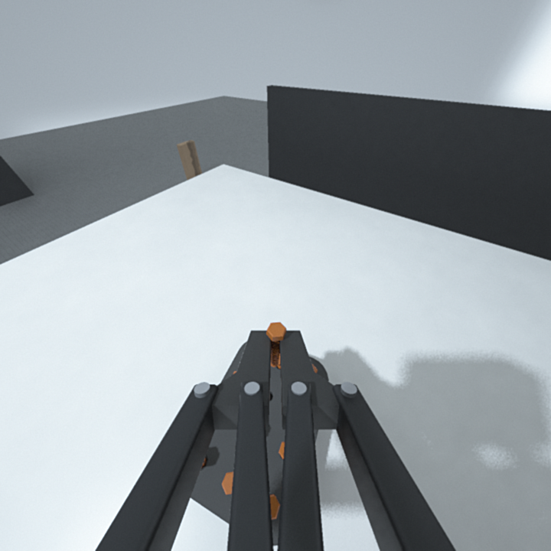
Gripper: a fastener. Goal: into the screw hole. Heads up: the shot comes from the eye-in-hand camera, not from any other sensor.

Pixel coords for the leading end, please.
[274, 362]
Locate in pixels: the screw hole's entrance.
[268, 395]
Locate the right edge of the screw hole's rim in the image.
[273, 395]
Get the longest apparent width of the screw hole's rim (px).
11 px
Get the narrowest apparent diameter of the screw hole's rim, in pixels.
10 px
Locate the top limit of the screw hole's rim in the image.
[268, 390]
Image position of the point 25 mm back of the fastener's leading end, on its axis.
[276, 334]
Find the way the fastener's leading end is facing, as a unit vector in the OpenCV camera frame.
[-0.04, 0.77, 0.64]
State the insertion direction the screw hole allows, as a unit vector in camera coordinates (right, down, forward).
[0.00, 0.68, 0.73]
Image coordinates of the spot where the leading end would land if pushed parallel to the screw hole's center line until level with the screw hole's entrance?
[274, 387]
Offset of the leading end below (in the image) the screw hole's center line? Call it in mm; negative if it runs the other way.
-5
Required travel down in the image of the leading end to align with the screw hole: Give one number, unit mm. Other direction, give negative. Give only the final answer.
5
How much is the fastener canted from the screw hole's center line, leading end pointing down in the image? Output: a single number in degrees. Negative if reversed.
8
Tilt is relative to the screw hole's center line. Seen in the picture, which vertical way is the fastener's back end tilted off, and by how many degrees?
Up, 8°
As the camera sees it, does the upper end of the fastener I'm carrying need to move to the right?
No
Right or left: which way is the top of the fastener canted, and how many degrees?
Right, 2 degrees
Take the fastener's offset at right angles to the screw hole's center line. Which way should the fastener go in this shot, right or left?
It should go left.
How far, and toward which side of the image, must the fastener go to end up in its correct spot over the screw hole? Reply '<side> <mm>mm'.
left 4mm
